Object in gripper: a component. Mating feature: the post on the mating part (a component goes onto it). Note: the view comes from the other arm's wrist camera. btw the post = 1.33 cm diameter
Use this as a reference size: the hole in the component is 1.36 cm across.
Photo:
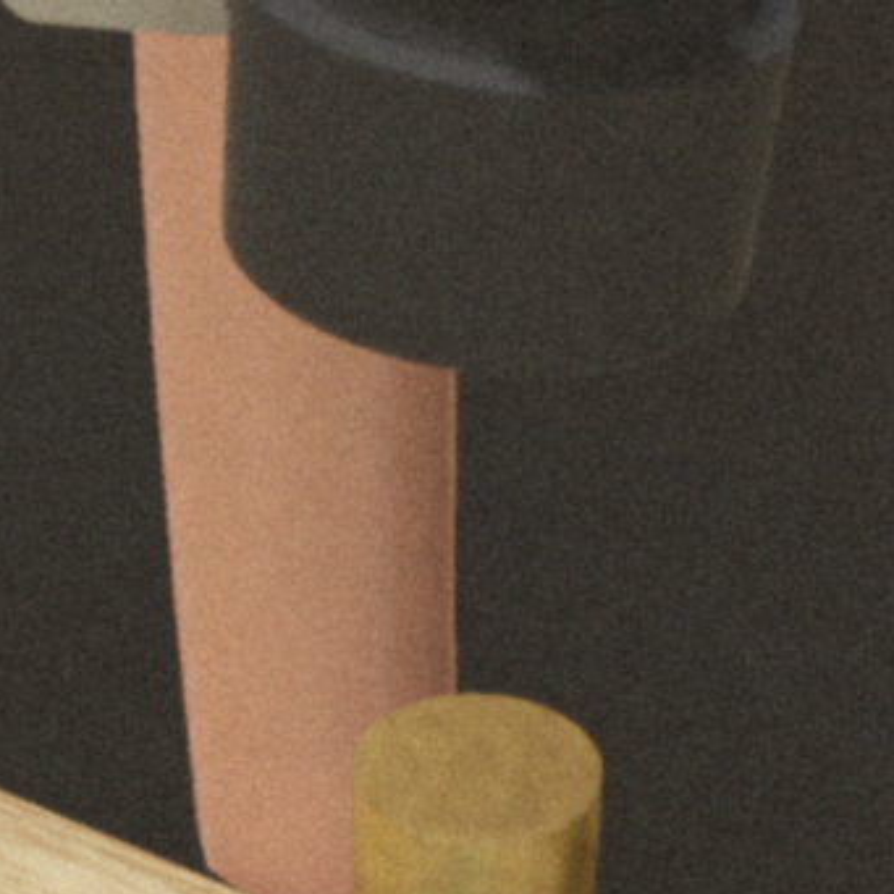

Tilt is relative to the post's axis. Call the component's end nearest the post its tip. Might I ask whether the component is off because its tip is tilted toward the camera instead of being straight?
No
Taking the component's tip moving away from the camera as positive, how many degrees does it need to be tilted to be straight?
-2.7°
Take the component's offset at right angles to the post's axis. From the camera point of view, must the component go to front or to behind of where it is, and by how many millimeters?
To front, 2.4 mm
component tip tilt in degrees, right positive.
-4.4
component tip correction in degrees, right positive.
4.4
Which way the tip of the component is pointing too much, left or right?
It points too much to the left.
